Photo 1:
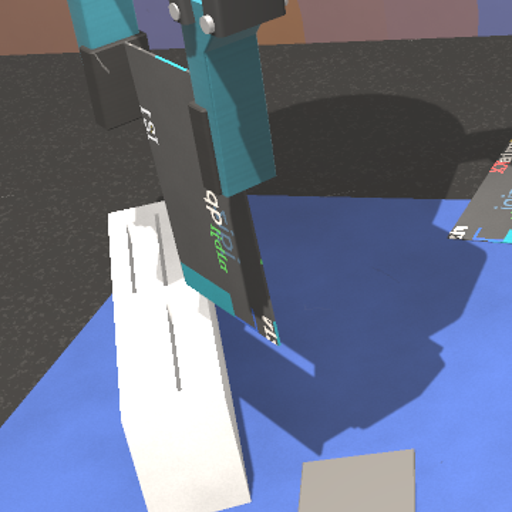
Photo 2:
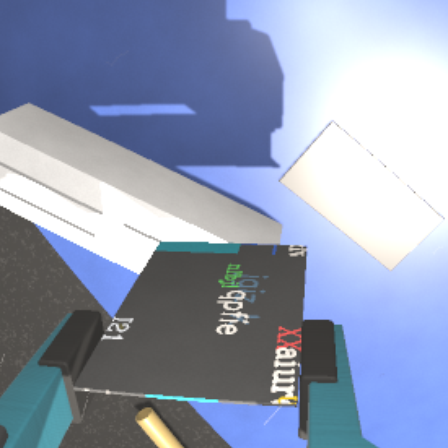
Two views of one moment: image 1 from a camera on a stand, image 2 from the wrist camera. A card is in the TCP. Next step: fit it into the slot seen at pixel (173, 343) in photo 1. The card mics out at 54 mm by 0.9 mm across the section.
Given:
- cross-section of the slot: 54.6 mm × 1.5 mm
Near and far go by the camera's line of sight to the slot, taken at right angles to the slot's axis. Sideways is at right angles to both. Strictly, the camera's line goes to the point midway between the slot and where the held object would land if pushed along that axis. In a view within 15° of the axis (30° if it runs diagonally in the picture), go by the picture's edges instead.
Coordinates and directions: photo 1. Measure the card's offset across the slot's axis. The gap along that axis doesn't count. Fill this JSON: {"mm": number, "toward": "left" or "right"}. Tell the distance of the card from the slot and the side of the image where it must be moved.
{"mm": 19.7, "toward": "left"}
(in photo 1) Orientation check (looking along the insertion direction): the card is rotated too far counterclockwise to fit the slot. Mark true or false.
True
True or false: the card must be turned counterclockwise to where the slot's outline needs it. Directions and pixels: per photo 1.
False
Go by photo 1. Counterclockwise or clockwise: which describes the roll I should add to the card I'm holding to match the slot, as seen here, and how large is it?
Clockwise, 26.4°.
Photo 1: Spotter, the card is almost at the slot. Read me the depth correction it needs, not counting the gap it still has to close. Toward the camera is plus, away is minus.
-15.9 mm
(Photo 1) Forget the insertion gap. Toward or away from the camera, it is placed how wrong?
Too much toward the camera
